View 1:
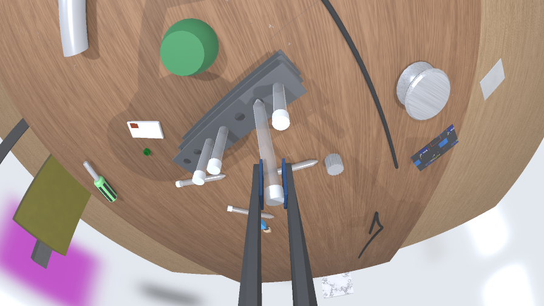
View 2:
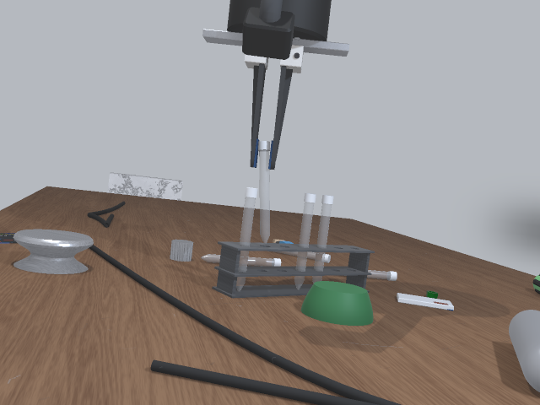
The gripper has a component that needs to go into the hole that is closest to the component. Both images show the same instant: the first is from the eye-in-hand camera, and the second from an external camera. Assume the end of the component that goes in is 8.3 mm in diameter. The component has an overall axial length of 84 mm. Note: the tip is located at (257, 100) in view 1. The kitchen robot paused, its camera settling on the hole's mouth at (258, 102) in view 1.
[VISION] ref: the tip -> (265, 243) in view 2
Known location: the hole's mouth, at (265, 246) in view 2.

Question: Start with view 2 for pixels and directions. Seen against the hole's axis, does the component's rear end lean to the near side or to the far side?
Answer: Far side

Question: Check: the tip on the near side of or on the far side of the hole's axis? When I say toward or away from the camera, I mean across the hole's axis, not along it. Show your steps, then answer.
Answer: View 2: tip at (265, 243), hole at (265, 246)
View 1: tip at (257, 100), hole at (258, 102)
Let g be the gap along the axis, d the offset away from view 2's camera, and s the offset to the right in view 2
s ≈ -0.2 mm
In view 2 it looks 2.2 mm out along the axis: 0.99 g + 0.13 d = 2.2
In view 1 it looks -2.0 mm out along the axis: 0.5 g + 0.85 d + 0.16 s = -2.0
Solving: g = 2.7 mm, d = -3.9 mm
Final answer: Near side

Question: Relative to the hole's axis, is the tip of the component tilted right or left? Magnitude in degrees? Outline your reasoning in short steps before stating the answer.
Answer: Tip at (265, 243)
50 mm back along its center line: (264, 182)
If it were straight, that would be at (272, 182)
The difference has a component of 8.4 px left
At about 1.23 px/mm, that's 8.4 / 1.23 = 6.8 mm
Its rear end leans asin(6.8 / 50) = 8° that way, so its tip points right
Final answer: 8 degrees right
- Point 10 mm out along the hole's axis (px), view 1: (257, 109)
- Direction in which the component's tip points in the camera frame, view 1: [-0.16, -0.78, 0.61]
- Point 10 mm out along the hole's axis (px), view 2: (266, 234)
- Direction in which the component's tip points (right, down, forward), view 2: [0.01, 1.00, -0.08]
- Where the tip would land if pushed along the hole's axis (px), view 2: (264, 246)
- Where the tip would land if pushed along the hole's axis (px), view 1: (257, 98)

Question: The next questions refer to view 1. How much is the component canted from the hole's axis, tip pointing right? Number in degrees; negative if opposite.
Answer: -9

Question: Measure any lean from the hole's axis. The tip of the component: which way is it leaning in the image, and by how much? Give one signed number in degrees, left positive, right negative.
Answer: 9°

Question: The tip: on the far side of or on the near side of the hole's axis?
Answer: Near side

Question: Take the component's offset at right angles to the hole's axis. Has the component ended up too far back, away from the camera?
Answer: No
